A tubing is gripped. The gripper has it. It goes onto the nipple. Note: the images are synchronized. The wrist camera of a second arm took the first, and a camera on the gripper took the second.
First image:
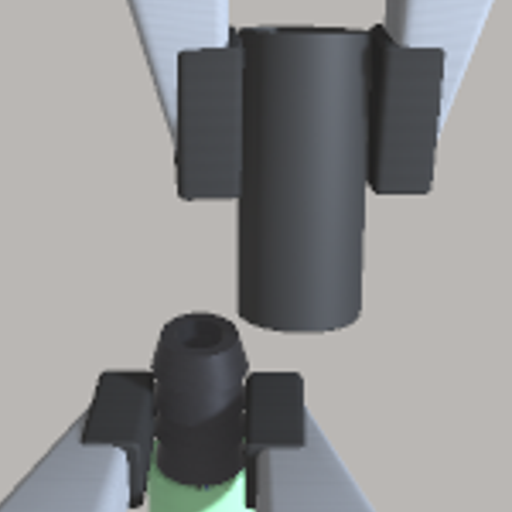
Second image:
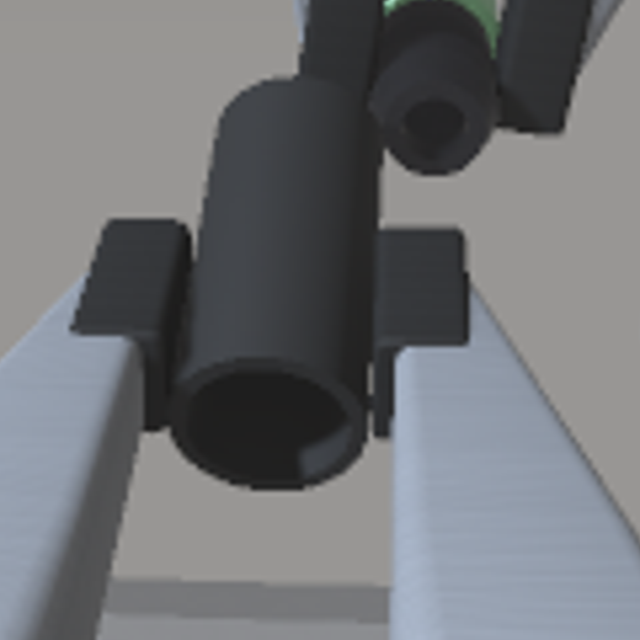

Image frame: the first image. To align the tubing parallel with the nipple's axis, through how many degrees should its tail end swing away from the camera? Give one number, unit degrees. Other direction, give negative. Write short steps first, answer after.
If it were straight, the tubing would be seen about 57° from end-on
It's seen about 71° from end-on
Its tail end leans 71 - 57 = 14° further from the camera, so its leading end points nearer to the camera
Answer: -14

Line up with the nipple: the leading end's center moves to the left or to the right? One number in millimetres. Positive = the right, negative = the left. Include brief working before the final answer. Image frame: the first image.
Leading end at [298, 313], nipple at [199, 334]
Gap along the axis ≈ 2.2 mm
Pushed straight on, it lands at [297, 326]
Its miss has a component of 98.2 px to the right
Scale that way ≈ 7.3 px/mm
Offset = 98.2 / 7.3 = 13.5 mm
Answer: -13.5

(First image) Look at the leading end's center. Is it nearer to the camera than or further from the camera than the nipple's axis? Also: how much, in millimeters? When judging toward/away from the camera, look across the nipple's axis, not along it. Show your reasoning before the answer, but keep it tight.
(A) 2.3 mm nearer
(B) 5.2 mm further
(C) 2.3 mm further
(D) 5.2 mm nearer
The first image: leading end at [298, 313], nipple at [199, 334]
The second image: leading end at [299, 142], nipple at [434, 129]
Let g be the gap along the axis, d the offset away from the first image's camera, and s the offset to the right in the first image
s ≈ 13.4 mm
In the first image it looks 2.8 mm out along the axis: 0.82 g + 0.57 d - 0.03 s = 2.8
In the second image it looks 0.6 mm out along the axis: 0.4 g + 0.9 d - 0.18 s = 0.6
Solving: g = 2.3 mm, d = 2.3 mm
Answer: C

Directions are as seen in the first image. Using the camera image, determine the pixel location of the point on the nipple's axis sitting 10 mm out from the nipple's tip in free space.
[199, 271]

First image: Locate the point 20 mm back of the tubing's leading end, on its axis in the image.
[302, 169]

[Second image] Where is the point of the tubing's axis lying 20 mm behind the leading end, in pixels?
[283, 277]

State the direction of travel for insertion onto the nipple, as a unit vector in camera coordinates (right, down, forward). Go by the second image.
[0.04, -0.43, 0.90]

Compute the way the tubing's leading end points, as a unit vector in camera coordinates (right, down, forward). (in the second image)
[0.06, -0.64, 0.76]

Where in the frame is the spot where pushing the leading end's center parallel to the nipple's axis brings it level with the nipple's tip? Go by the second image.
[300, 133]
